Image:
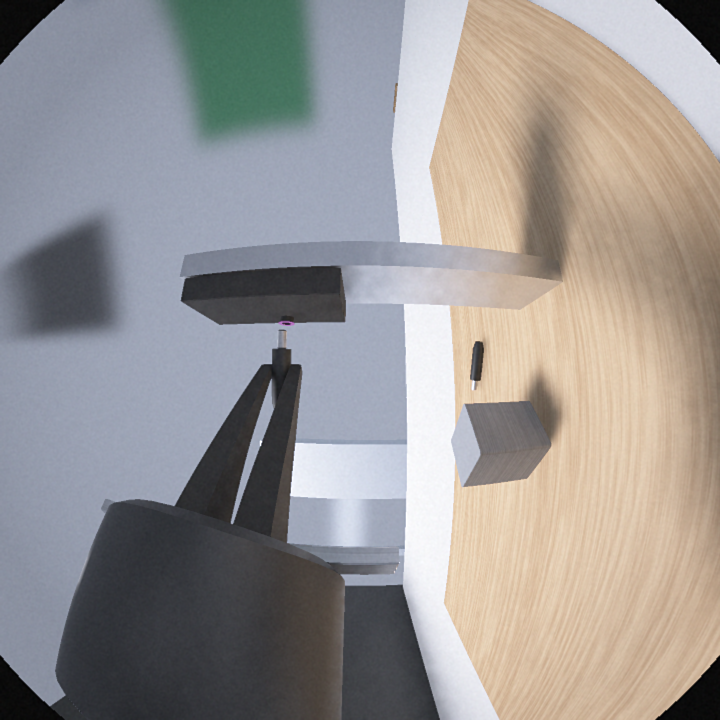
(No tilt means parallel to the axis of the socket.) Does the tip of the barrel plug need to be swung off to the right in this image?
Yes.
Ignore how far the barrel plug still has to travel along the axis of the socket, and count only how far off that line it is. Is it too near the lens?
Yes
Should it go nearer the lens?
No
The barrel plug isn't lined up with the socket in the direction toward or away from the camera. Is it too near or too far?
Too near
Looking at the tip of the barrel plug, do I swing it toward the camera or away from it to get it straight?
Away
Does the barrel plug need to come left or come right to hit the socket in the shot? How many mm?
Right, 2.4 mm
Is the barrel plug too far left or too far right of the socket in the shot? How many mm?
Left, 2.4 mm
